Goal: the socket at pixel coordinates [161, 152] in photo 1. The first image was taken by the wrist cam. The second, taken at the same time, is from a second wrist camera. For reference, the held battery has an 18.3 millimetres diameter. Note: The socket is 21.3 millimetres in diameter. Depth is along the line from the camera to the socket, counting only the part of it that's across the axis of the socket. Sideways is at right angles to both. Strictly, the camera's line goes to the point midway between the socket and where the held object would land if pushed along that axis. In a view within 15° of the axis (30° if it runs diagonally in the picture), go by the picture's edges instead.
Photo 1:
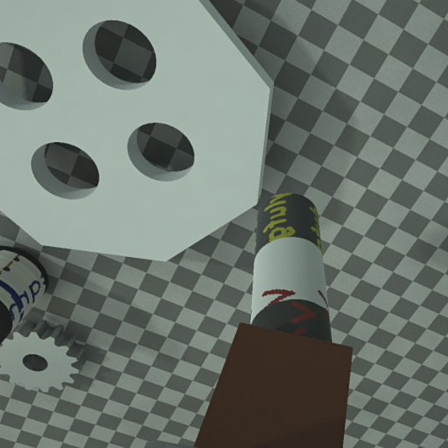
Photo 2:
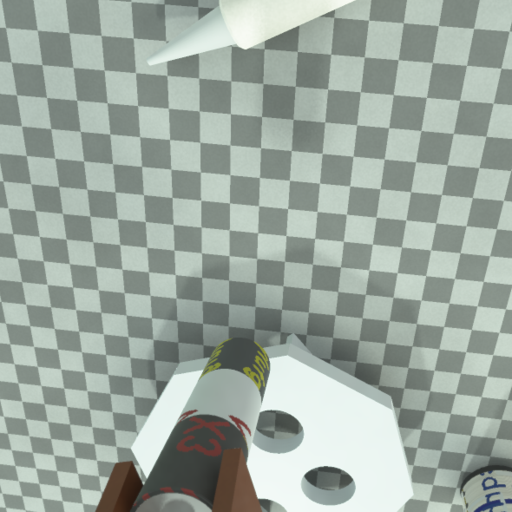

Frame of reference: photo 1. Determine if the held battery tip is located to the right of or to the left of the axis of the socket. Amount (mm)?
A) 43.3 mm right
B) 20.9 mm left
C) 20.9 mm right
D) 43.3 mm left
A
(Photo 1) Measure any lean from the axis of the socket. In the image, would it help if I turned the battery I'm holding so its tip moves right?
Yes
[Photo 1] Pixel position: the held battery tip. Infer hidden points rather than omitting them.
x=287, y=216
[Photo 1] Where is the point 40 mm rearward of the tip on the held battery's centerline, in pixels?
x=290, y=322
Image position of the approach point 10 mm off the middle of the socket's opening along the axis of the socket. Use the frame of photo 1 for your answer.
x=148, y=166
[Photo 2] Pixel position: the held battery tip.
x=240, y=365
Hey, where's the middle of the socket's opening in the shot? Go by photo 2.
x=275, y=432
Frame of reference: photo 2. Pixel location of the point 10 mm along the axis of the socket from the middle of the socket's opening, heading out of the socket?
x=271, y=453
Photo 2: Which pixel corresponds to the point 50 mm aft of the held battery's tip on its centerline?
x=197, y=476
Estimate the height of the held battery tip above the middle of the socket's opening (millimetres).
18.7 mm
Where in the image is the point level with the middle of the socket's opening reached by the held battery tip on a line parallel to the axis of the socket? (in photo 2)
x=251, y=330
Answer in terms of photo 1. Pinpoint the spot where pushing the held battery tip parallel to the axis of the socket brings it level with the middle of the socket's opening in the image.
x=295, y=186
